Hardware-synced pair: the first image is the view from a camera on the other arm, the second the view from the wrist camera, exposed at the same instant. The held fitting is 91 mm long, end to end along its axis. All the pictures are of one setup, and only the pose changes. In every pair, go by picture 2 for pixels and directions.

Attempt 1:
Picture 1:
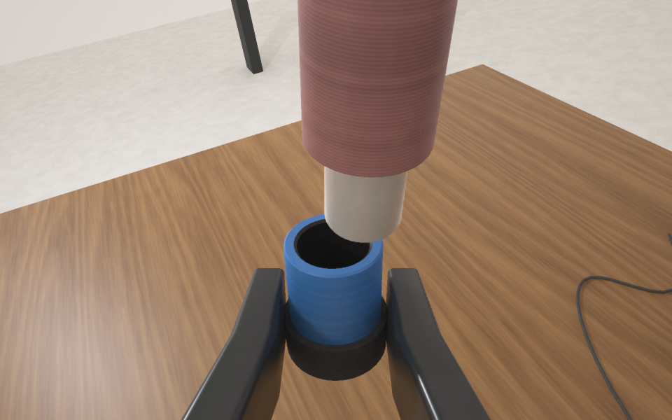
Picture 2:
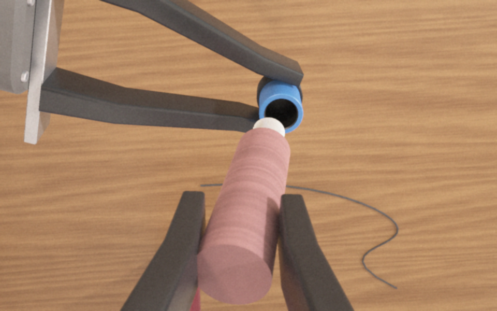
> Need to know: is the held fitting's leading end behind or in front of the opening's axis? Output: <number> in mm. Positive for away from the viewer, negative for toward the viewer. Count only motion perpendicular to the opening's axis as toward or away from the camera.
3.7
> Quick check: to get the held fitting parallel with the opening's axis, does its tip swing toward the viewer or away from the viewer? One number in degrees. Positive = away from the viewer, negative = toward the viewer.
-1
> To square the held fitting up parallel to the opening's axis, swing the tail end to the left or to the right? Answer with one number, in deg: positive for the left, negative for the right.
-7
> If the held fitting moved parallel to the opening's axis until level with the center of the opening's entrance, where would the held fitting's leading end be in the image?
(268, 122)

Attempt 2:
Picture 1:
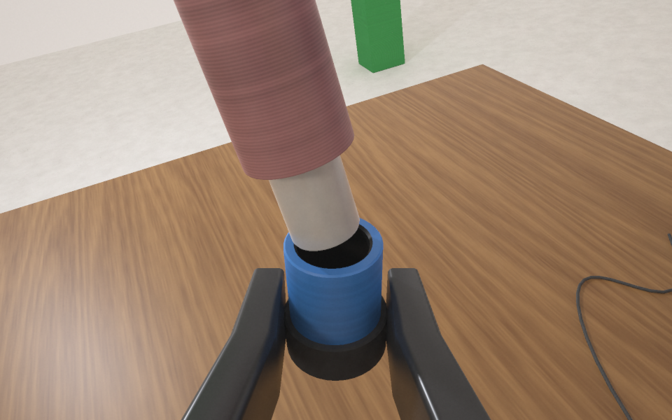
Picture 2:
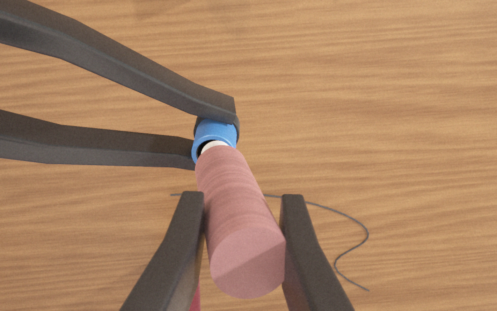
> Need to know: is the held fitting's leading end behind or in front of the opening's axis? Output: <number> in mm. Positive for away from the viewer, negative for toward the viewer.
-1.1
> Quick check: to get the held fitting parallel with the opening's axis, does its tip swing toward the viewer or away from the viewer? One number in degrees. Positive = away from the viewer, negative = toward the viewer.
-14
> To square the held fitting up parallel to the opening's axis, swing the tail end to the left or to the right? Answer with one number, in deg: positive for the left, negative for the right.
8
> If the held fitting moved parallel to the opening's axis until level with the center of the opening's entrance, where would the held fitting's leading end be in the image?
(216, 153)

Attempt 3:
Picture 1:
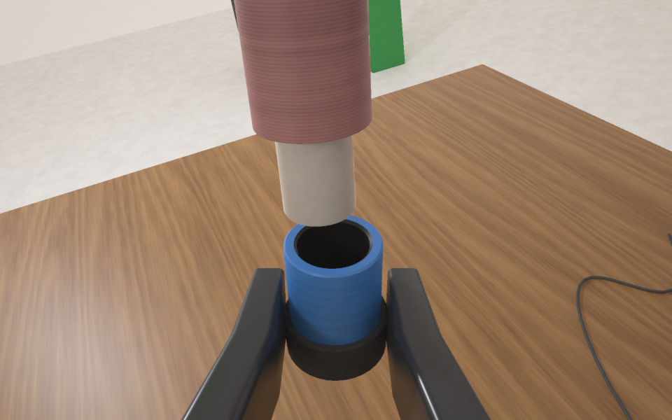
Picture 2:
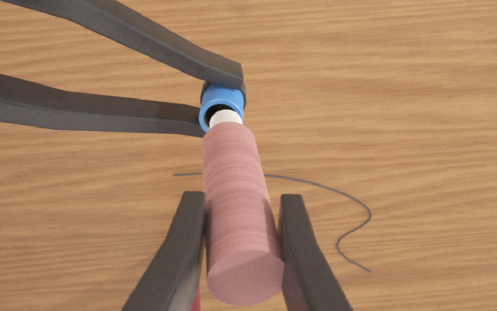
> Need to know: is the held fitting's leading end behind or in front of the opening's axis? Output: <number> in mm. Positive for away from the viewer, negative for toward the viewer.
-2.0
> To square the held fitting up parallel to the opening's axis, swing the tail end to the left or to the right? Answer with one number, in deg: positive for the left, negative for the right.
7
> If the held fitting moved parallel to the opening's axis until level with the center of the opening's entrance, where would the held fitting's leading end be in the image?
(226, 116)

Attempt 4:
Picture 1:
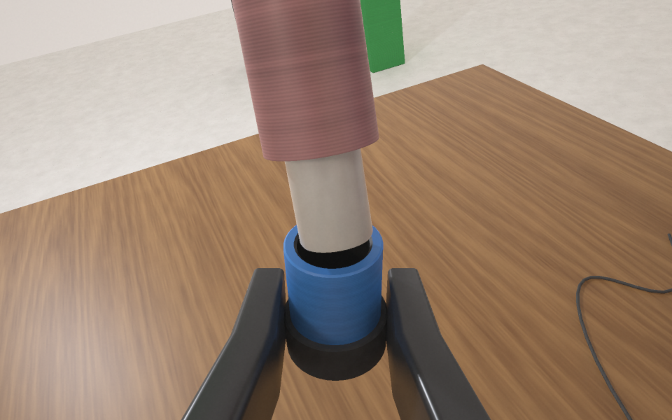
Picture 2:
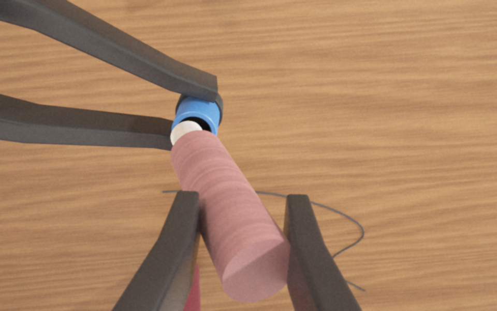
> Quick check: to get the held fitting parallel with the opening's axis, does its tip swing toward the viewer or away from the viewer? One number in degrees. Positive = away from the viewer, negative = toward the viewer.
-8
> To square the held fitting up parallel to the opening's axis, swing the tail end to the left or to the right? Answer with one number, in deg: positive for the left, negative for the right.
19
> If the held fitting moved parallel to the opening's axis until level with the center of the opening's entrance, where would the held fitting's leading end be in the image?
(187, 132)

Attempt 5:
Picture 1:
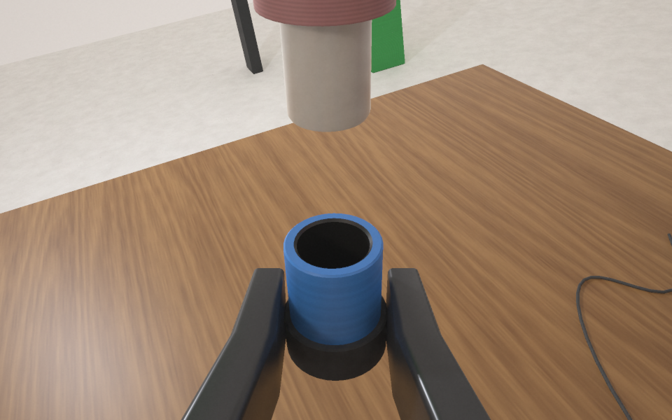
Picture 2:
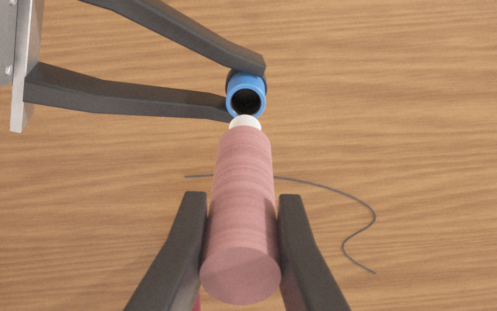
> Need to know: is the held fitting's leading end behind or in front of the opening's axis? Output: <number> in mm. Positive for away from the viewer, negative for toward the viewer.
0.0
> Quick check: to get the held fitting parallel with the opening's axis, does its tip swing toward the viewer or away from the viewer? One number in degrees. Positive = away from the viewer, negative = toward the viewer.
0
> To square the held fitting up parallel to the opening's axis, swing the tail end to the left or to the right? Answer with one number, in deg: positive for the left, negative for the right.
0
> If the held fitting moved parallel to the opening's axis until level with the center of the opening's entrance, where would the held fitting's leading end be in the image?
(245, 103)

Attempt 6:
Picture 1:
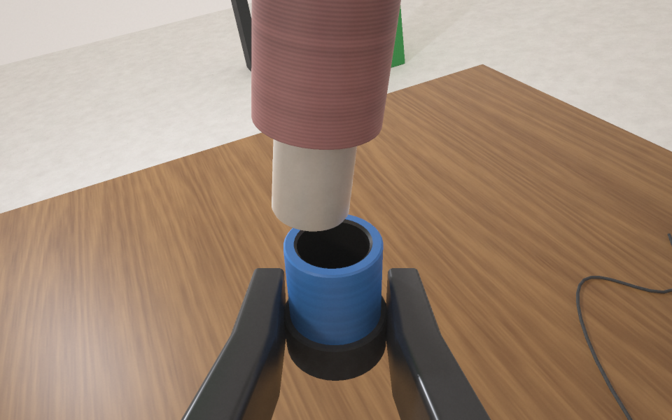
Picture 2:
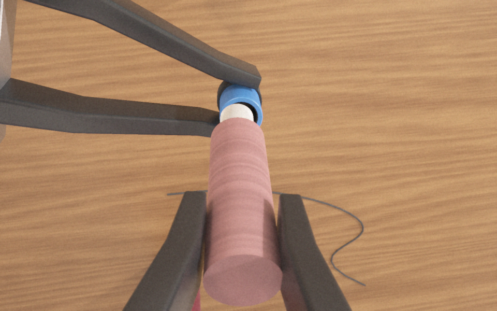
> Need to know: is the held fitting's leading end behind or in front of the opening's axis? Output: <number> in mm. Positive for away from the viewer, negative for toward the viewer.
-5.4
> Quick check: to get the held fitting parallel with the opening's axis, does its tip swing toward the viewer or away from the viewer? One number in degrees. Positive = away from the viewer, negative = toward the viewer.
6
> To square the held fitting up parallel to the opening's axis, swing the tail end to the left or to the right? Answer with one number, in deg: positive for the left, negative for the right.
-1
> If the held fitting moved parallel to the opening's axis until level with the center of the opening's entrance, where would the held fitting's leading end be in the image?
(235, 107)
